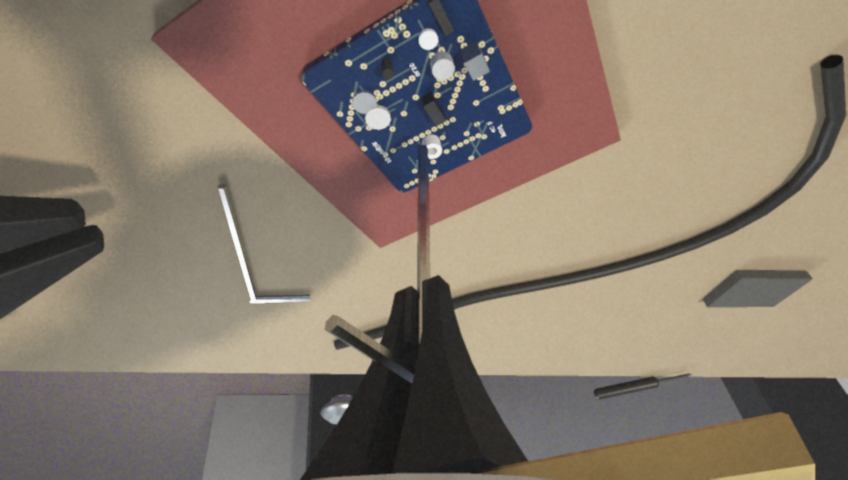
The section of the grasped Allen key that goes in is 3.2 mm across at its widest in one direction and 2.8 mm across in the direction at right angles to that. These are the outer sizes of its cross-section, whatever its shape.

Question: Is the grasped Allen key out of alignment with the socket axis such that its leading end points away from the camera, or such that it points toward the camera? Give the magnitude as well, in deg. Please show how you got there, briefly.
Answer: If it were straight, the grasped Allen key would be seen about 40° from end-on
It's seen about 36° from end-on
Its tail end leans 40 - 36 = 4° toward the camera, so its leading end points away from the camera
Answer: Away, 4 degrees
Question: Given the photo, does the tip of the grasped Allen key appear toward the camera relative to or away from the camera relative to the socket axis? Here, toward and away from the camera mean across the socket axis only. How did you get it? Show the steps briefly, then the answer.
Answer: Leading end at (423,148), socket at (432,151)
Gap along the axis ≈ 6.7 mm
Pushed straight in, it lands at (421,134)
Its miss has a component of 18.2 px toward the camera
Scale that way ≈ 2.46 px/mm
Offset = 18.2 / 2.46 = 7.4 mm
Answer: Toward
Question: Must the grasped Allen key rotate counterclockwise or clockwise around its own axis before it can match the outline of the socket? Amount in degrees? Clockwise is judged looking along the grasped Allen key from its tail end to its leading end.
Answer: Hard to tell from this view: probably between 21 degrees clockwise and 10 degrees counterclockwise. A closer look or another angle would help.
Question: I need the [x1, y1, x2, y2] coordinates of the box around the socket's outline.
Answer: [427, 147, 437, 155]
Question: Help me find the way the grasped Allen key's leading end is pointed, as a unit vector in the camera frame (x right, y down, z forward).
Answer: [-0.02, -0.75, 0.66]
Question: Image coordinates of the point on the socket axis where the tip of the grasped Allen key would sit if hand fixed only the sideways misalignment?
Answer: (435,164)
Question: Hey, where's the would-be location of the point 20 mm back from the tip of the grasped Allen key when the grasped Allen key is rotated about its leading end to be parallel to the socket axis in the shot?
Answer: (431,194)
